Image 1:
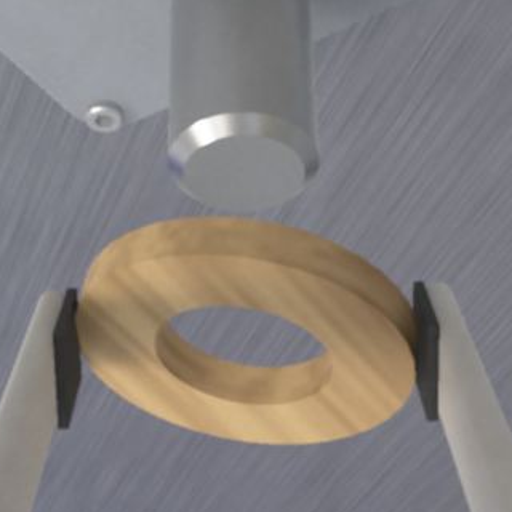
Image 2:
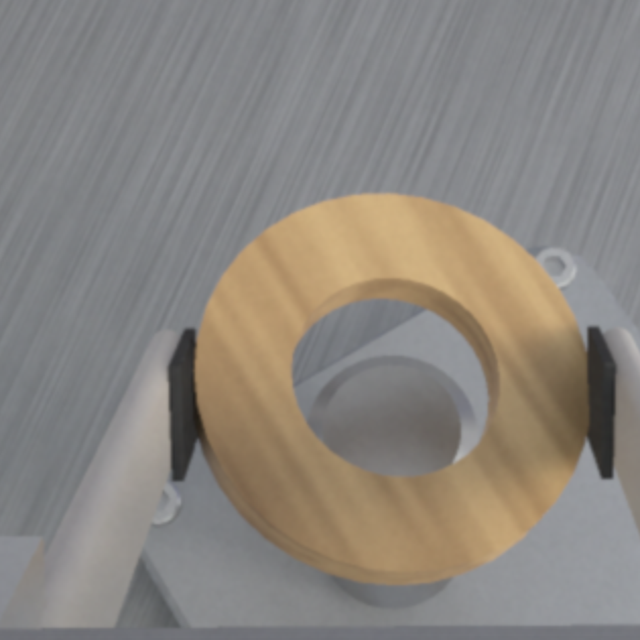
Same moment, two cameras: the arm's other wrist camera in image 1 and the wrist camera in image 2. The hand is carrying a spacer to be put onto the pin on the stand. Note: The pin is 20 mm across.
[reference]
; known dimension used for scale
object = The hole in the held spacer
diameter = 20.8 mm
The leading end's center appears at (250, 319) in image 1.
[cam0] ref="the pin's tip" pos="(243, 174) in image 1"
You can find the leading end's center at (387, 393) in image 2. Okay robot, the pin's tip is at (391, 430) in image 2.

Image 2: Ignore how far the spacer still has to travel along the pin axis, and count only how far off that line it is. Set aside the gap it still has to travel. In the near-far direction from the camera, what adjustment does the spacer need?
Move it farther from the camera.
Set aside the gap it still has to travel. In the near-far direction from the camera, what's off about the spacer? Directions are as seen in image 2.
It's too near the camera.
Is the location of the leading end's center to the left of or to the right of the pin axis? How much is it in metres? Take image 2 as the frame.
left, 0.0004 m
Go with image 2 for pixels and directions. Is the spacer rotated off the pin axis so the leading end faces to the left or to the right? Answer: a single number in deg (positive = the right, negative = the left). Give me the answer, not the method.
-10
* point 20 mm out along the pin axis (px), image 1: (246, 301)
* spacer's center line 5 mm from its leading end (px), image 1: (243, 354)
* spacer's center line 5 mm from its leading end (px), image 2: (396, 376)
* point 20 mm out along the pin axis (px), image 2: (391, 368)
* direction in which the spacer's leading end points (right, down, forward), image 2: [-0.18, 0.37, 0.91]
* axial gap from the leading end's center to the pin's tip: 0.0259 m
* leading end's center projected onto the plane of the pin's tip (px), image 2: (388, 471)
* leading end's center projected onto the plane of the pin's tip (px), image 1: (246, 149)
